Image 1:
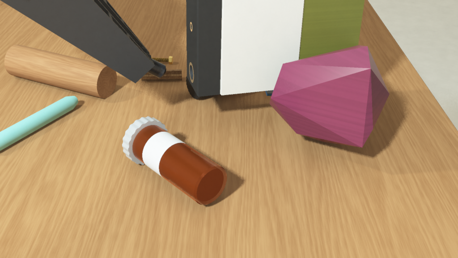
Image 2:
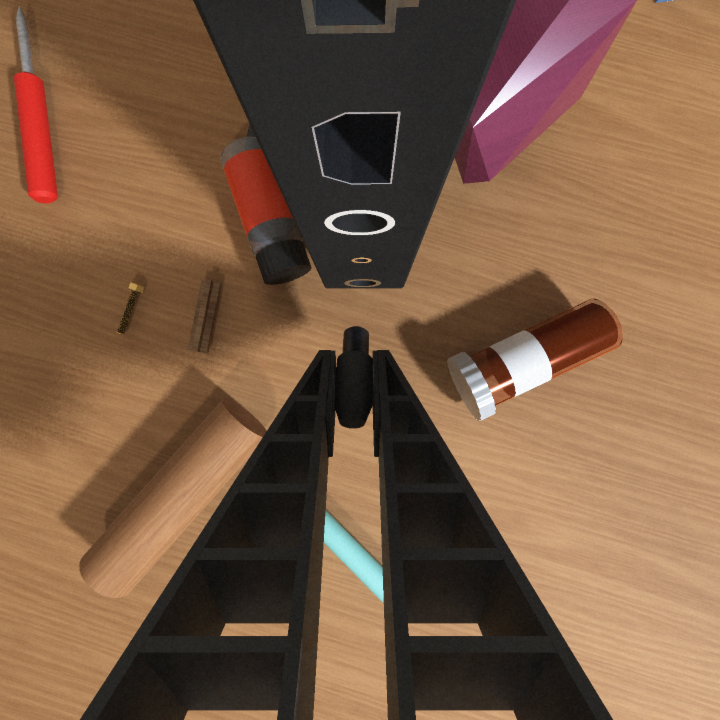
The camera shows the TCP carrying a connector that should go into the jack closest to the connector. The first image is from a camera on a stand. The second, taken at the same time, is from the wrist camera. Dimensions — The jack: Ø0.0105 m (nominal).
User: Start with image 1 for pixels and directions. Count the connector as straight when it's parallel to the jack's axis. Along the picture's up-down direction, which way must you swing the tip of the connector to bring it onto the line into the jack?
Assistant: Upward
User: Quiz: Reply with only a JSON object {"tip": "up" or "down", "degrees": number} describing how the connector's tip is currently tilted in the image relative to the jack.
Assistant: {"tip": "down", "degrees": 29}
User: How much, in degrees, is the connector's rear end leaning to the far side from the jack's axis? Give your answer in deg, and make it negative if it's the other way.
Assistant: -13
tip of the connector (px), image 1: (163, 72)
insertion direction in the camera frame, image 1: [0.96, -0.11, 0.26]
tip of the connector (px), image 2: (356, 331)
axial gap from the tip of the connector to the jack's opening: 0.0191 m
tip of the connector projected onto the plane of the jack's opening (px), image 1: (190, 70)
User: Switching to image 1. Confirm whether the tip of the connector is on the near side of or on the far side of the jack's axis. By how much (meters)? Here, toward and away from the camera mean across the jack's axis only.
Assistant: 0.0018 m to the far side
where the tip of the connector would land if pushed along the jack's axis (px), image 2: (356, 282)
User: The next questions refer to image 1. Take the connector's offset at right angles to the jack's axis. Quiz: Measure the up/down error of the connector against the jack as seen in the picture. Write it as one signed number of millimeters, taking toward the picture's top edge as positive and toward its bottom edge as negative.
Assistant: +1.8 mm
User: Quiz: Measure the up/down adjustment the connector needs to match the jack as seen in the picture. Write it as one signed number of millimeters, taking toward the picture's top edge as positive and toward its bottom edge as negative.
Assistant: -1.8 mm
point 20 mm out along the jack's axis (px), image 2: (362, 334)
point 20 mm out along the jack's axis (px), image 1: (163, 75)
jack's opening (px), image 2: (362, 283)
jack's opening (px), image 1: (191, 72)
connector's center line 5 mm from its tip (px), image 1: (157, 69)
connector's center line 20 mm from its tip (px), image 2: (354, 375)
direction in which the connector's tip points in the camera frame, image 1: [0.81, 0.37, 0.45]
